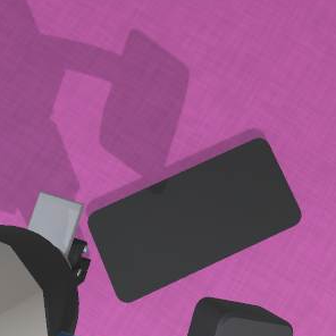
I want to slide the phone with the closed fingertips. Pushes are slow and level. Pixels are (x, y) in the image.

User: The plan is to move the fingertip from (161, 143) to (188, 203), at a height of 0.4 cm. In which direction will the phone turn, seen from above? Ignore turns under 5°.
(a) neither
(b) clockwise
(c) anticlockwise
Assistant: a
